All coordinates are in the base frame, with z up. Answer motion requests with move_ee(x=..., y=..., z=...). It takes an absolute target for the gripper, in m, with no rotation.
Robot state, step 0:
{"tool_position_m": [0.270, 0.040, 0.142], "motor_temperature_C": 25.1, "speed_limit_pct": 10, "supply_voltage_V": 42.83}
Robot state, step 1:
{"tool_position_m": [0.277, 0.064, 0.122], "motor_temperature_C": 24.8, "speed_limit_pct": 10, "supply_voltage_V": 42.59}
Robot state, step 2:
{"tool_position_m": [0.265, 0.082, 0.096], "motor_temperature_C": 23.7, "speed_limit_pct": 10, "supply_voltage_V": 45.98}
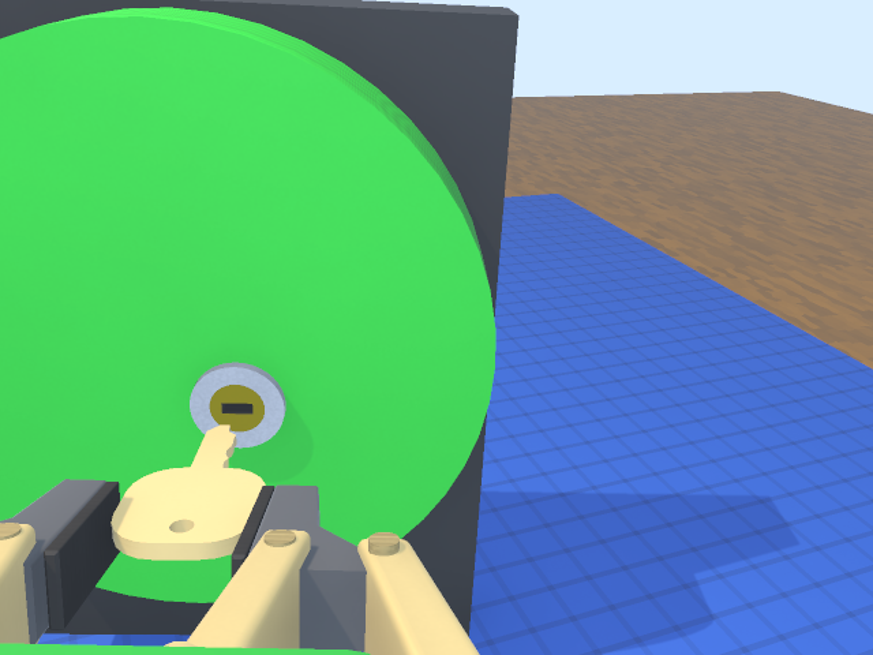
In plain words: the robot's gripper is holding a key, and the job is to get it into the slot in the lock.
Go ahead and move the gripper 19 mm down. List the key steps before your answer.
Now at [0.265, 0.082, 0.096]
Move by [0.000, 0.000, -0.019]
x: 0.265 + 0.000 = 0.265
y: 0.082 + 0.000 = 0.082
z: 0.096 - 0.019 = 0.077
So: move_ee(x=0.265, y=0.082, z=0.077)

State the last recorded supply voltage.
45.98 V

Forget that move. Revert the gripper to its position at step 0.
move_ee(x=0.270, y=0.040, z=0.142)
